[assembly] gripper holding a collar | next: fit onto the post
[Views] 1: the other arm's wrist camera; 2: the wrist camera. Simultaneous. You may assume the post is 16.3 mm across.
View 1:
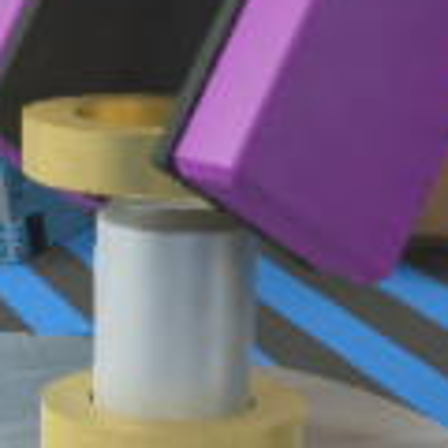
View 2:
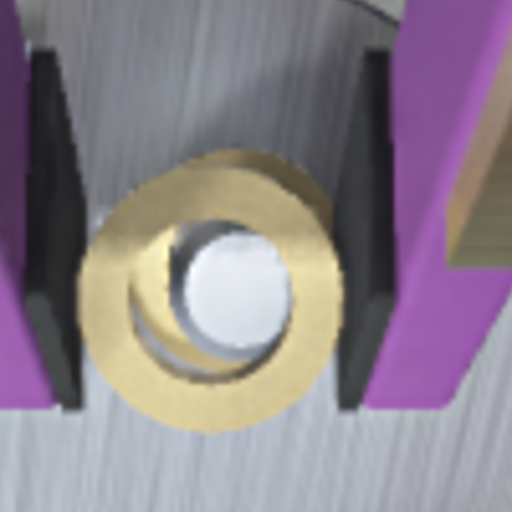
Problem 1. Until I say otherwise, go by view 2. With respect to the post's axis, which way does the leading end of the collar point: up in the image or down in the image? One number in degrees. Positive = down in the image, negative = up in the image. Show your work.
Leading end at (210, 294)
10 mm back along its center line: (210, 310)
If it were straight, that would be at (210, 309)
The difference has a component of 1.2 px down in the image
At about 10.02 px/mm, that's 1.2 / 10.02 = 0.1 mm
Its rear end leans asin(0.1 / 10) = 1° that way, so its leading end points up in the image
So: -1
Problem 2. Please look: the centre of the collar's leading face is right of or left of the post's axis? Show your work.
Leading end at (210, 294), post at (241, 290)
Gap along the axis ≈ 1.9 mm
Pushed straight on, it lands at (210, 291)
Its miss has a component of 31.6 px left
Scale that way ≈ 9.22 px/mm
Offset = 31.6 / 9.22 = 3.4 mm
So: Left
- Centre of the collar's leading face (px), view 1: (157, 173)
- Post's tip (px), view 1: (178, 197)
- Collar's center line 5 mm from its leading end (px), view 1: (157, 123)
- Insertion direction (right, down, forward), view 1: [-0.04, 0.94, 0.34]
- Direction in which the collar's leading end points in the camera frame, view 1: [-0.03, 0.94, 0.34]
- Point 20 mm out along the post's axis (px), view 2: (247, 322)
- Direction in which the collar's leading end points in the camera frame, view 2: [0.00, -0.35, 0.94]
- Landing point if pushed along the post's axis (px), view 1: (156, 192)
